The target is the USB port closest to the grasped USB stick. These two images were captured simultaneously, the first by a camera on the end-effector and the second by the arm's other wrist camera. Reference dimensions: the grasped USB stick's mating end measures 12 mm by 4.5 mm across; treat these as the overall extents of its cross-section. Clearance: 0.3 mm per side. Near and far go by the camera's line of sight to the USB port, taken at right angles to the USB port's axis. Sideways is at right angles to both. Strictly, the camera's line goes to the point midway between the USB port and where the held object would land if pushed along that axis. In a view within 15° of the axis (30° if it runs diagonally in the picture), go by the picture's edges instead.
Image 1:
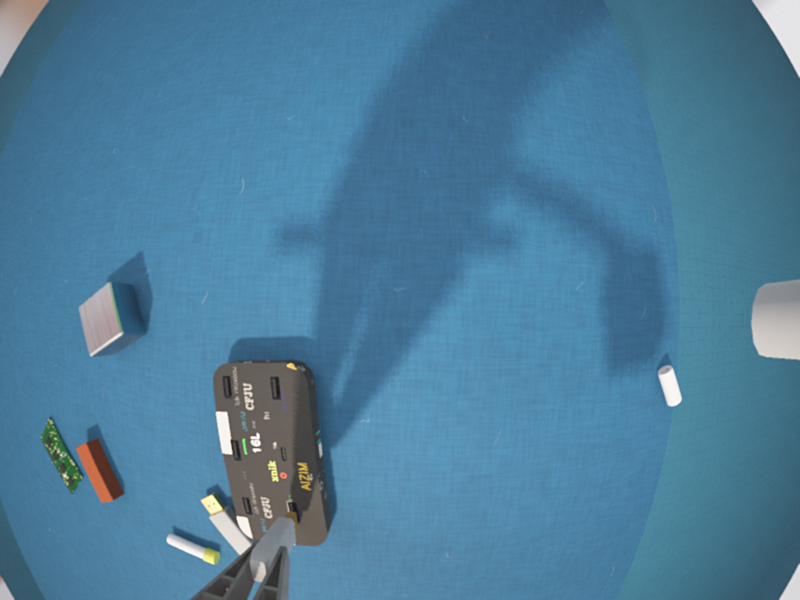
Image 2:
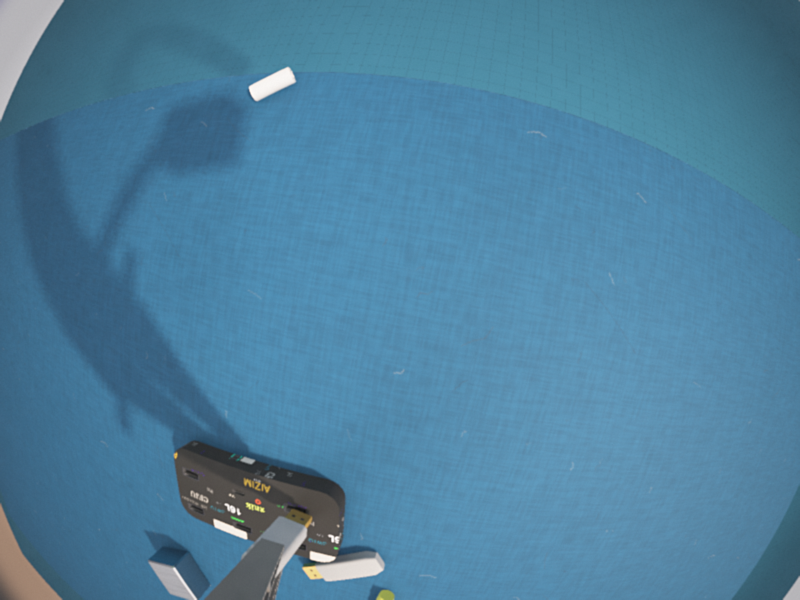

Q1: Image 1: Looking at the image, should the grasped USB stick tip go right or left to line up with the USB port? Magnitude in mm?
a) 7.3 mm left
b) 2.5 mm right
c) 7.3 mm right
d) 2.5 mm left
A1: d
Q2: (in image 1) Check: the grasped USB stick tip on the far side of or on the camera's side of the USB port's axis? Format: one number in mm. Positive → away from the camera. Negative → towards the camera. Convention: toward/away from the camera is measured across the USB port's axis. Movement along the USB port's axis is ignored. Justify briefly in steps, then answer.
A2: Image 1: leading end at [293, 520], USB port at [293, 511]
Image 2: leading end at [302, 515], USB port at [295, 510]
Let g be the gap along the axis, d the offset away from image 1's camera, and s the offset to the right in image 1
s ≈ 2.5 mm
In image 1 it looks 5.0 mm out along the axis: 0.6 g + 0.8 d - 0.01 s = 5.0
In image 2 it looks 4.7 mm across the axis (right is positive): 0.99 d + 0.12 s = 4.7
Solving: g = 2.4 mm, d = 4.4 mm
Final answer: 4.4
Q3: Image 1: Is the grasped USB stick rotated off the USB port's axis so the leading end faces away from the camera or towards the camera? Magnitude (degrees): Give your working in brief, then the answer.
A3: If it were straight, the grasped USB stick would be seen about 39° from end-on
It's seen about 33° from end-on
Its tail end leans 39 - 33 = 6° towards the camera, so its leading end points away from the camera
Final answer: 6° away
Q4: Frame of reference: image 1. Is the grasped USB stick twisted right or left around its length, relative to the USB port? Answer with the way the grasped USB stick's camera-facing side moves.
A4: right
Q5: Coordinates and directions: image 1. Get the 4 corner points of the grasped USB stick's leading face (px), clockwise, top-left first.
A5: [288, 511], [296, 512], [297, 529], [290, 528]
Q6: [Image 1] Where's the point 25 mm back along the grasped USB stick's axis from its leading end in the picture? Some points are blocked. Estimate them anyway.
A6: [279, 541]
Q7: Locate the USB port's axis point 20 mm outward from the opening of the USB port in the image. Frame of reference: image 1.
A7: [282, 530]
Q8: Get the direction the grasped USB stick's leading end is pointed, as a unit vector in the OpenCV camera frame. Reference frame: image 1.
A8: [0.00, 0.16, 0.99]
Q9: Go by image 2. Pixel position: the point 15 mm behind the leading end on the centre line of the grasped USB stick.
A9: [289, 529]
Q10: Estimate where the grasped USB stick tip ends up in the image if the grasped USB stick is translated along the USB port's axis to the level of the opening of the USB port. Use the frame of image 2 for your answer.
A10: [303, 512]
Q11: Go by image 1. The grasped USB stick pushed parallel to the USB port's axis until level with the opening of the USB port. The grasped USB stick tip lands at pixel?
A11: [294, 518]
